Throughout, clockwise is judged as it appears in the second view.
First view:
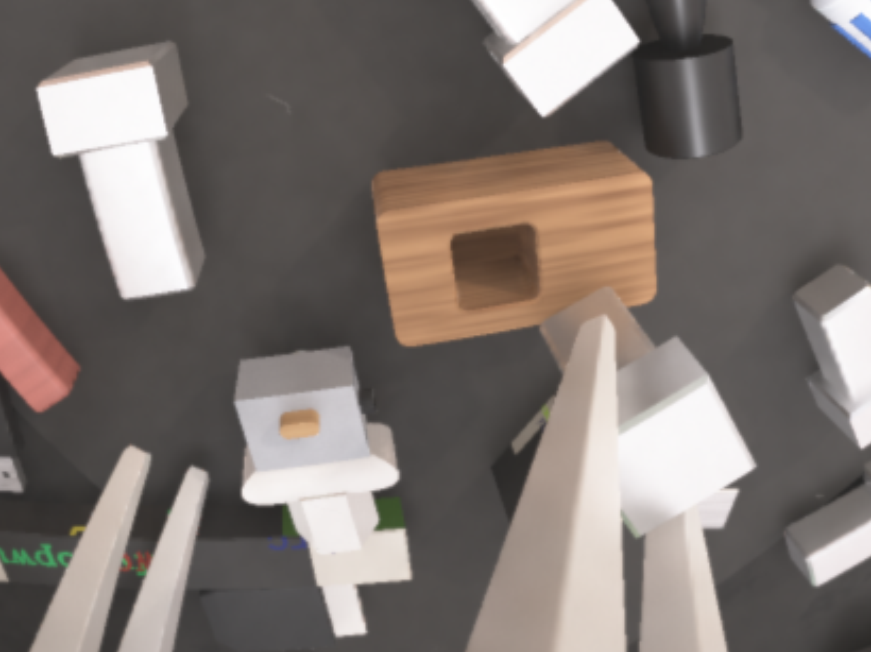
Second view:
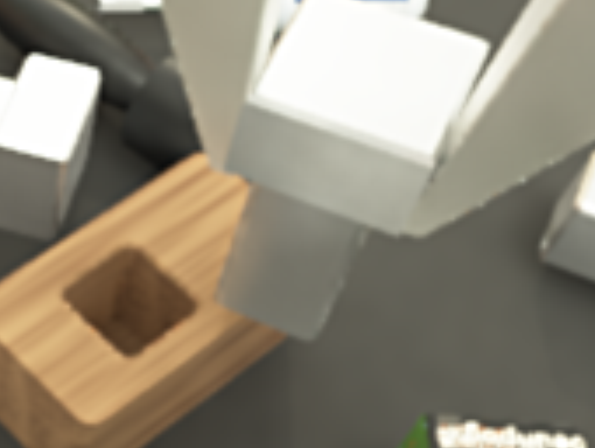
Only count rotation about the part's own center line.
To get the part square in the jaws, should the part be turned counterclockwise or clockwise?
Counterclockwise
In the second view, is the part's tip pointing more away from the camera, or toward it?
Away
